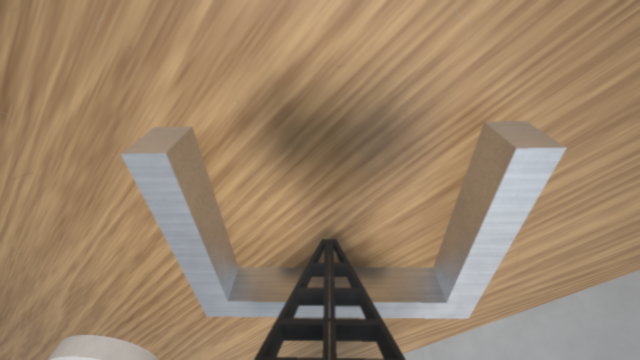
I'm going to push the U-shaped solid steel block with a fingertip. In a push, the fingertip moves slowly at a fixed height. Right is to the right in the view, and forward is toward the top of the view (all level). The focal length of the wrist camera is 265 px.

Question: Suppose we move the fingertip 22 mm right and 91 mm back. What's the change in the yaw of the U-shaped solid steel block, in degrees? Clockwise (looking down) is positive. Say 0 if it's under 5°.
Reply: 0

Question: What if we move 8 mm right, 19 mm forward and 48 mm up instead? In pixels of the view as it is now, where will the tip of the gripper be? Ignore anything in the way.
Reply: (354, 316)
